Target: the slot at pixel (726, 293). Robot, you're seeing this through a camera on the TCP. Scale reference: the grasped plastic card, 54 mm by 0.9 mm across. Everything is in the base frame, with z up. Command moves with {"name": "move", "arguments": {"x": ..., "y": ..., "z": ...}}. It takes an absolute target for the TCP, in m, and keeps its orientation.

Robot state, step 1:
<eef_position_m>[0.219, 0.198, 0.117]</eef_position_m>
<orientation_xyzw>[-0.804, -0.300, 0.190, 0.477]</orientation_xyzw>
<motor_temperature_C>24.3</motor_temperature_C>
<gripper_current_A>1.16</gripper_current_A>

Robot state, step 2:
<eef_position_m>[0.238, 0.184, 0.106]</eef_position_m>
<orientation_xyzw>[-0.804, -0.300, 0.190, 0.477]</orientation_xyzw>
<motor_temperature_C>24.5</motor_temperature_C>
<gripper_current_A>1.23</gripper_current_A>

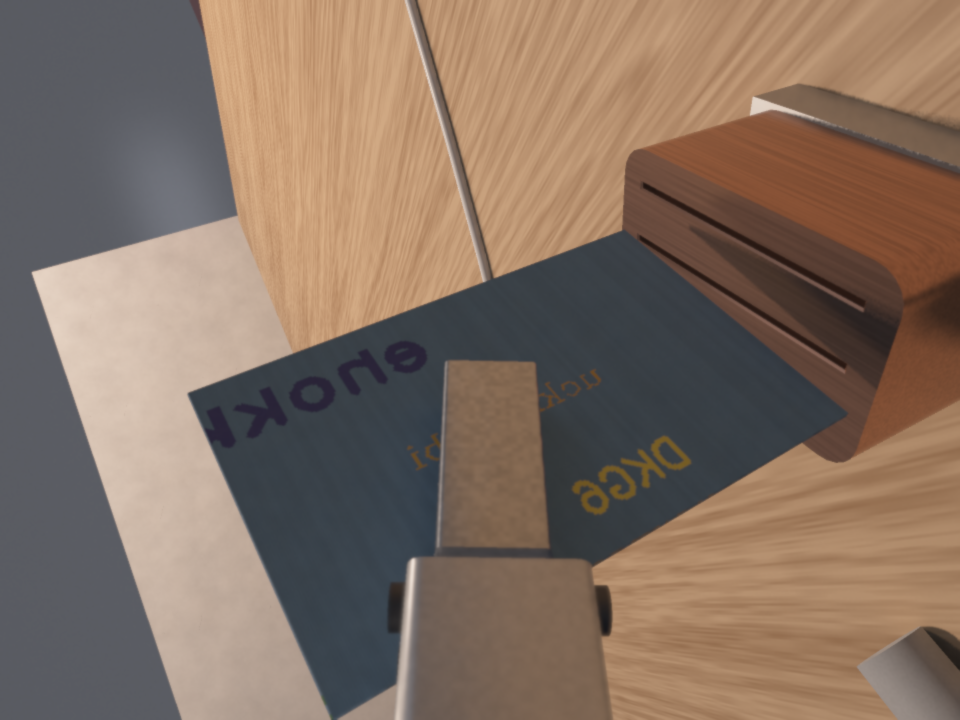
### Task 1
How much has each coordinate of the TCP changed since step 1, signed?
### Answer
[0.019, -0.014, -0.011]
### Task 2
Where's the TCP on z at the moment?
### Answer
0.106
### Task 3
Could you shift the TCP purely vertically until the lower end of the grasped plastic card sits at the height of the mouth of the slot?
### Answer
{"name": "move", "arguments": {"x": 0.238, "y": 0.184, "z": 0.097}}
